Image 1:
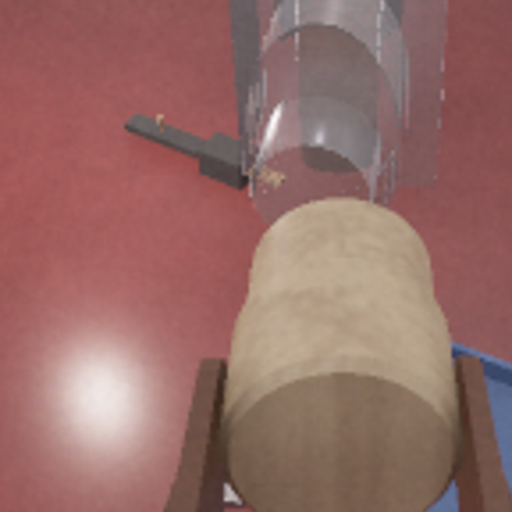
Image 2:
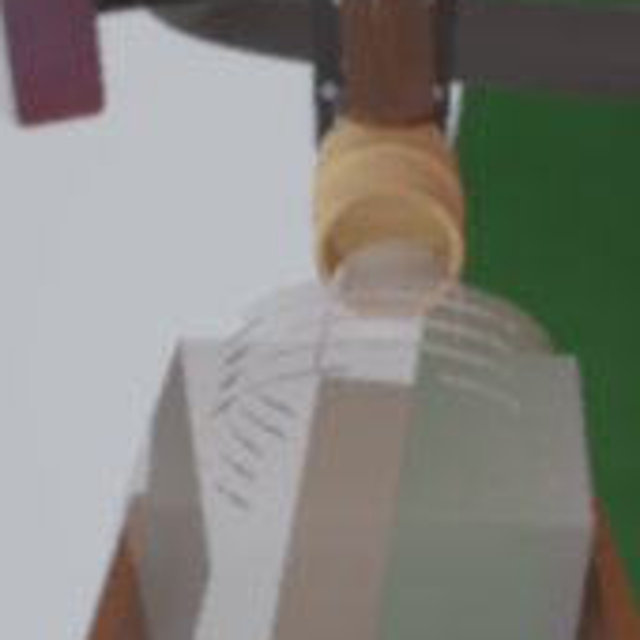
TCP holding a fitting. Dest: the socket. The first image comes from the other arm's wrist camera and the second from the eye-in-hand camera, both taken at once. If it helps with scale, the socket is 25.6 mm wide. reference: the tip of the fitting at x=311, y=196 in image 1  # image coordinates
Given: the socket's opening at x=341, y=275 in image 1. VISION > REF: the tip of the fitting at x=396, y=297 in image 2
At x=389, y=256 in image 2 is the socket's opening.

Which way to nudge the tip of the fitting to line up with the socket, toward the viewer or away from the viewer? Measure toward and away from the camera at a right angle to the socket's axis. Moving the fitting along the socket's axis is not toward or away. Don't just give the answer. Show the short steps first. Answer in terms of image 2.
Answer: Image 2: tip at x=396, y=297, socket at x=389, y=256
Image 1: tip at x=311, y=196, socket at x=341, y=275
Let g be the gap along the axis, d the offset away from image 2's camera, and s the offset to the right in image 2
s ≈ 1.1 mm
In image 2 it looks 7.2 mm out along the axis: 0.45 g + 0.89 d = 7.2
In image 1 it looks 14.8 mm out along the axis: 0.56 g - 0.04 d - 0.83 s = 14.8
Solving: g = 27.6 mm, d = -5.9 mm
Final answer: Away
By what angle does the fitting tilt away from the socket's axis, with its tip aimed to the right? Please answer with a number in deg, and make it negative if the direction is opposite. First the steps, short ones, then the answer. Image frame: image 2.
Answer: Tip at x=396, y=297
50 mm back along its center line: x=374, y=496
If it were straight, that would be at x=404, y=467
The difference has a component of 31.5 px to the left
At about 7.06 px/mm, that's 31.5 / 7.06 = 4.5 mm
Its tail end leans asin(4.5 / 50) = 5° that way, so its tip points to the right
Final answer: 5
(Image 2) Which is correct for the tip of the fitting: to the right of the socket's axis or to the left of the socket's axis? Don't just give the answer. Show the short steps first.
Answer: Tip at x=396, y=297, socket at x=389, y=256
Gap along the axis ≈ 27.6 mm
Pushed straight in, it lands at x=393, y=230
Its miss has a component of 5.5 px to the right
Scale that way ≈ 5.0 px/mm
Offset = 5.5 / 5.0 = 1.1 mm
Final answer: Right
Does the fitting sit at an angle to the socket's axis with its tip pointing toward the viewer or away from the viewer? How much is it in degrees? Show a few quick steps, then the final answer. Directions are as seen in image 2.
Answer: Tip at x=396, y=297
50 mm back along its center line: x=374, y=496
If it were straight, that would be at x=404, y=467
The difference has a component of 29.3 px away from the viewer
At about 5.58 px/mm, that's 29.3 / 5.58 = 5.3 mm
Its tail end leans asin(5.3 / 50) = 6° that way, so its tip points toward the viewer
Final answer: 6° toward
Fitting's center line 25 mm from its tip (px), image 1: x=327, y=128
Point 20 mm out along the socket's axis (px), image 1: x=341, y=213
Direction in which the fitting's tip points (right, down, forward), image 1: [-0.06, 0.62, -0.79]
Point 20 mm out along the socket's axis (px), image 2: x=390, y=304
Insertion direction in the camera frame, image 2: [-0.05, -0.54, 0.84]
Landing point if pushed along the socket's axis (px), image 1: x=307, y=279
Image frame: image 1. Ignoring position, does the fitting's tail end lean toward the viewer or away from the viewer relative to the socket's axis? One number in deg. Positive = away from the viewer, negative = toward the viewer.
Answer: -5
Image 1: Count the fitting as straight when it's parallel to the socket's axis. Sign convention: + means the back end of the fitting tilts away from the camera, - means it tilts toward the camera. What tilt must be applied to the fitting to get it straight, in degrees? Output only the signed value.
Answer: +5
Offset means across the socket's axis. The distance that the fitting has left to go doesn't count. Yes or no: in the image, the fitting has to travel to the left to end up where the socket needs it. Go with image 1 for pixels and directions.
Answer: No
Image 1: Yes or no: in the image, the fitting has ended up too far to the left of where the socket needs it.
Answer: Yes
